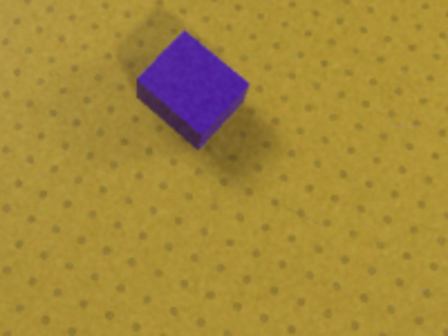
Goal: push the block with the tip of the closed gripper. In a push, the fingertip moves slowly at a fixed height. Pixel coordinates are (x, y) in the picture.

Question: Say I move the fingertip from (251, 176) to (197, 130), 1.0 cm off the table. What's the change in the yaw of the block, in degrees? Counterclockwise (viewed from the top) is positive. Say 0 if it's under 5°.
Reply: -32
